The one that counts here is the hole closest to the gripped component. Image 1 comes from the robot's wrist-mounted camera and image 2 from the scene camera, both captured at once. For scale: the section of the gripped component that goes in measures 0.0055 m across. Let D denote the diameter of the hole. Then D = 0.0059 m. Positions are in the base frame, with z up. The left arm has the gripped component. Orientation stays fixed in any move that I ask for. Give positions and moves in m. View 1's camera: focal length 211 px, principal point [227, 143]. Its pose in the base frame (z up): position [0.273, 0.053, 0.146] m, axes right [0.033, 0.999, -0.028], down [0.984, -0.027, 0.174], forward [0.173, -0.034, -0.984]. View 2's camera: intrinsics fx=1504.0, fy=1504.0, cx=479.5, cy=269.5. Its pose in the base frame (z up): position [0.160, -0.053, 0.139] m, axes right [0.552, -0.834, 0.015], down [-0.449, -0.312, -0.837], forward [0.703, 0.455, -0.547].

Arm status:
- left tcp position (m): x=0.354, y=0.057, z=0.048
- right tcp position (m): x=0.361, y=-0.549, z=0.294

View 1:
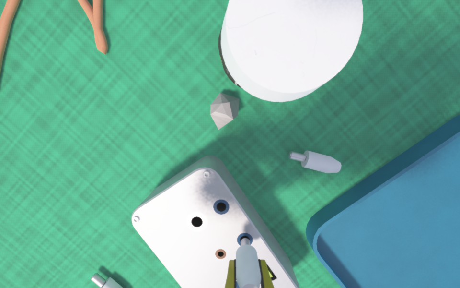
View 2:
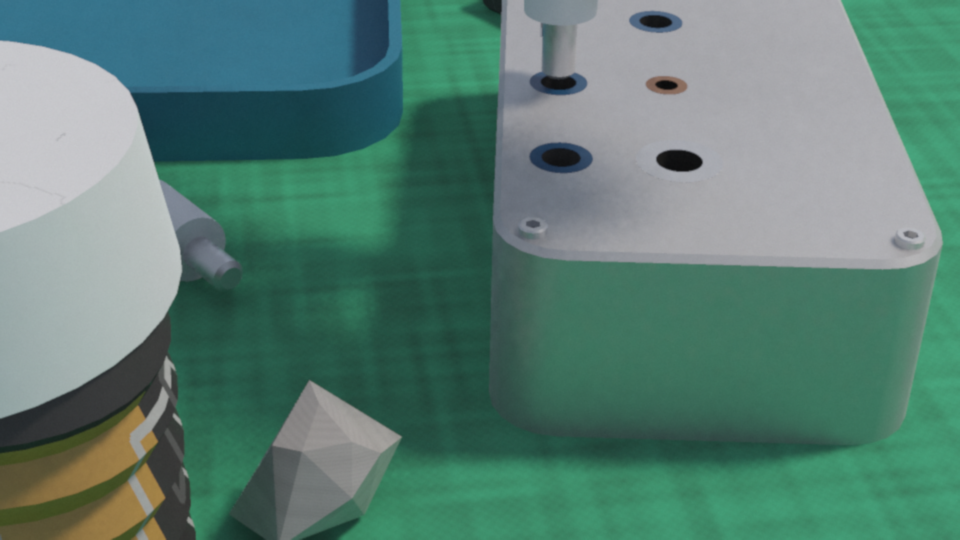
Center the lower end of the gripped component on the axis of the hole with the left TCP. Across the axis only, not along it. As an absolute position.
x=0.354, y=0.057, z=0.048
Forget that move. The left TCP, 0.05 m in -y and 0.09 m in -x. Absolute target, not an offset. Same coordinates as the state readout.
x=0.264, y=0.007, z=0.048
